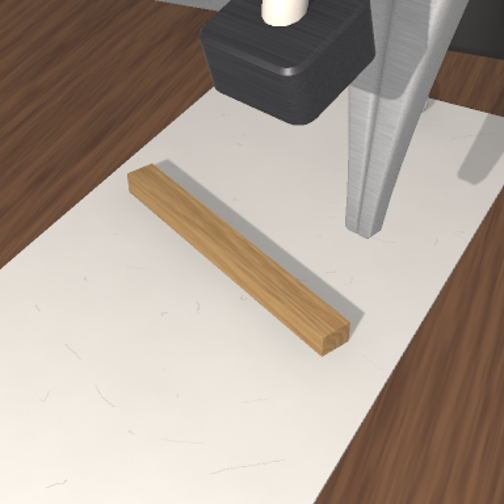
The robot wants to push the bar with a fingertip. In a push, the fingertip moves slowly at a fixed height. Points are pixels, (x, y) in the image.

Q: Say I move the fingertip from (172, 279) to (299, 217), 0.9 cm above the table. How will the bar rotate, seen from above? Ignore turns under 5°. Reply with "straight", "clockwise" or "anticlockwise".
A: anticlockwise
